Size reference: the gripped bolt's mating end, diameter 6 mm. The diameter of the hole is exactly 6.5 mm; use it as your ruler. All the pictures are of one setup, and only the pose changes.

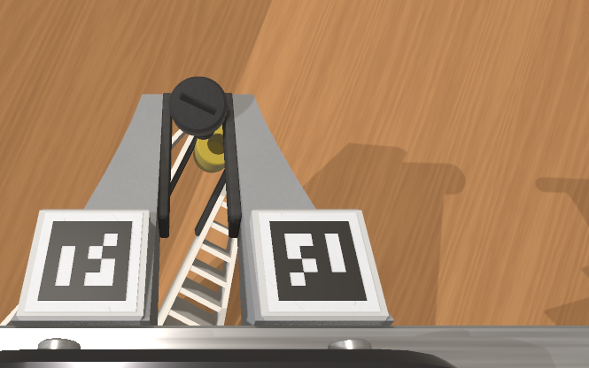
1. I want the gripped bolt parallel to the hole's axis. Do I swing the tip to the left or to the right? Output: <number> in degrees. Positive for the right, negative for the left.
-7
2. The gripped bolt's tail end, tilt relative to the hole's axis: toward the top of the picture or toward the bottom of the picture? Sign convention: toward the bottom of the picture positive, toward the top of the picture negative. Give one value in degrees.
0
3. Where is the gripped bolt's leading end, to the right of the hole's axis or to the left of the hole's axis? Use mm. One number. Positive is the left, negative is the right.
6.4
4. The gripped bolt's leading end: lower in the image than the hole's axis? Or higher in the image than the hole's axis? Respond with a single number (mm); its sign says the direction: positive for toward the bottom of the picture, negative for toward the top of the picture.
0.6
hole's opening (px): [218, 143]
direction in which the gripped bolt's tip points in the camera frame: [0.07, 0.19, 0.98]

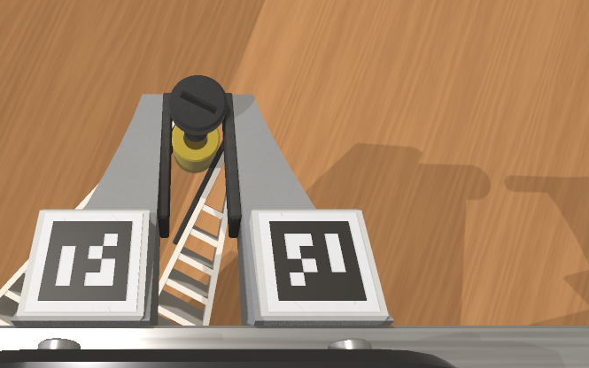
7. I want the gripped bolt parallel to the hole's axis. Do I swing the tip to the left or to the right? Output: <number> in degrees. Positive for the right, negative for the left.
0
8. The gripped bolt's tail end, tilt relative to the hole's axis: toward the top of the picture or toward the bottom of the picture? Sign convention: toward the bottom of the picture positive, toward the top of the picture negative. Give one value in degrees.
0
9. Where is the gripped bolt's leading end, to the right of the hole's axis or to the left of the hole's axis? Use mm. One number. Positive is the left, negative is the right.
0.0
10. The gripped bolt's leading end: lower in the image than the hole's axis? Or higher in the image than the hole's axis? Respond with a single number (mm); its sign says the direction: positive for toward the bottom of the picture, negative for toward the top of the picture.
0.0
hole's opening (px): [195, 137]
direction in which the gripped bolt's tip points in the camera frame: [0.00, 0.22, 0.97]

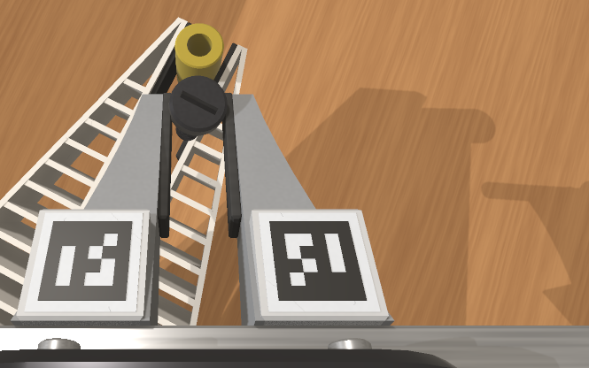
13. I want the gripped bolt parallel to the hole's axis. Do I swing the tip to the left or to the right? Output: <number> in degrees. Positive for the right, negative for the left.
5
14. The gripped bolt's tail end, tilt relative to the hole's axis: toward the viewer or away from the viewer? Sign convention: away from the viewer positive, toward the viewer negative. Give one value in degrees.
-2
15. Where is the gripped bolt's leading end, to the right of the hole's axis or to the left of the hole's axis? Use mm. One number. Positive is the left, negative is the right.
2.2
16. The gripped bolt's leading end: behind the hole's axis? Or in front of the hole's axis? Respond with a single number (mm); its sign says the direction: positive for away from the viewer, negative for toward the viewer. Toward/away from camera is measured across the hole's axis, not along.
-22.8
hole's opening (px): [199, 44]
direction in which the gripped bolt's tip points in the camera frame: [-0.09, 0.21, 0.97]

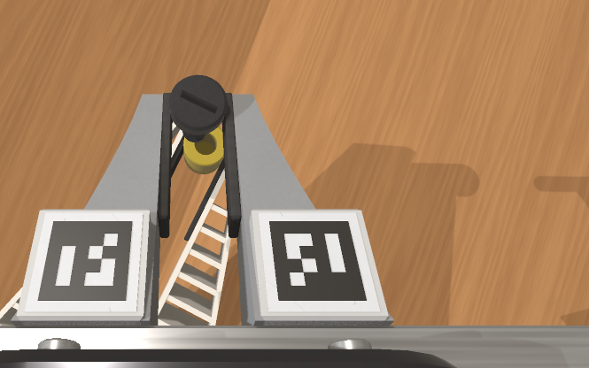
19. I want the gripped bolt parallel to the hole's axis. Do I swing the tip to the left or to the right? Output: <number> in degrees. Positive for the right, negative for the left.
1
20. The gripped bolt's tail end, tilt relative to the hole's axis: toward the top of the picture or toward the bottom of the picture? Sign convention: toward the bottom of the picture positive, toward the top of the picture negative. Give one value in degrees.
-2
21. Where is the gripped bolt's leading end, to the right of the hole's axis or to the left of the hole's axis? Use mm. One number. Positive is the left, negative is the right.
3.5
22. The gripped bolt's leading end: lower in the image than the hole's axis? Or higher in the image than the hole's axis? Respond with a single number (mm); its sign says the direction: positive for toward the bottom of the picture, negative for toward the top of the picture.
0.3
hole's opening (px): [205, 143]
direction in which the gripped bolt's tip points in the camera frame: [-0.02, 0.23, 0.97]
